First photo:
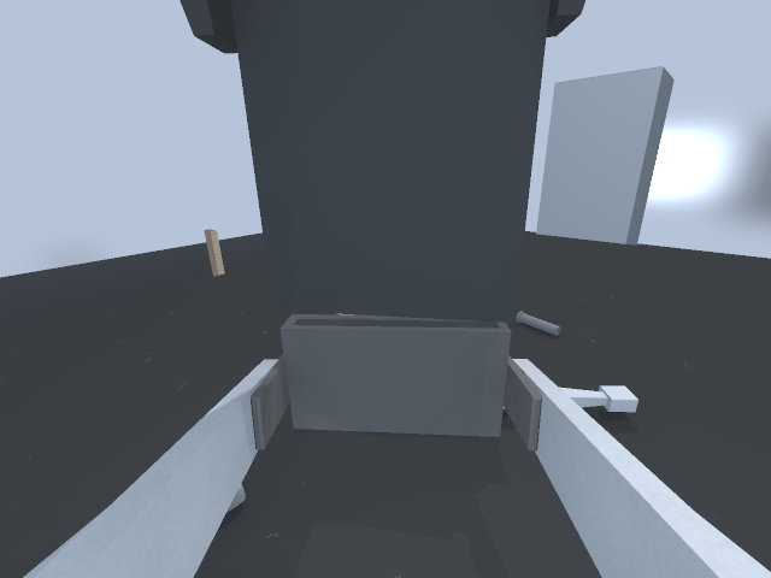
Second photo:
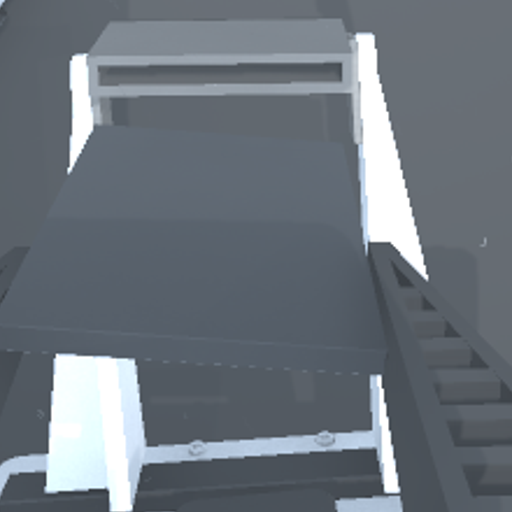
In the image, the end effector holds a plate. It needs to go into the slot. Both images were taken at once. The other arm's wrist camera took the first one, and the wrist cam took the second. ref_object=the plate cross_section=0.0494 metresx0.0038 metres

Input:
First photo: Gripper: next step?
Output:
Twist the plate 6 deg counterclockwise, as seen from its rear end. Shift the plate 1 mm right and 12 mm farther from the camera. Then push it straight in.

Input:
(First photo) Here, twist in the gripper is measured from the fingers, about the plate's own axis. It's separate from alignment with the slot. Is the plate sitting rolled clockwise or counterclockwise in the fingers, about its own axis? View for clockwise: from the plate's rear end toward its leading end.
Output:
clockwise
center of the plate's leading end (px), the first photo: (388, 313)
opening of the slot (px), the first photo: (393, 322)
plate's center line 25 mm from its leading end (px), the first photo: (385, 187)
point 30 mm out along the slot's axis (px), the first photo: (391, 196)
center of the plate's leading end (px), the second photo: (218, 142)
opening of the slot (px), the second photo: (220, 74)
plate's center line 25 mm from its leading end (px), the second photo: (211, 194)
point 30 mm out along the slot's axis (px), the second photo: (211, 125)
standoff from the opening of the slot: 8 mm
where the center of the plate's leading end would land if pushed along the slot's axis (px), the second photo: (220, 128)
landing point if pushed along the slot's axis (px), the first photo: (389, 345)

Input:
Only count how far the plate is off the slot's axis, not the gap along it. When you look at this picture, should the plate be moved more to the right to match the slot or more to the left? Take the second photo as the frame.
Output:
left

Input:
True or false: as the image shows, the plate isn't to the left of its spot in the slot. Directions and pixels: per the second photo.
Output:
True
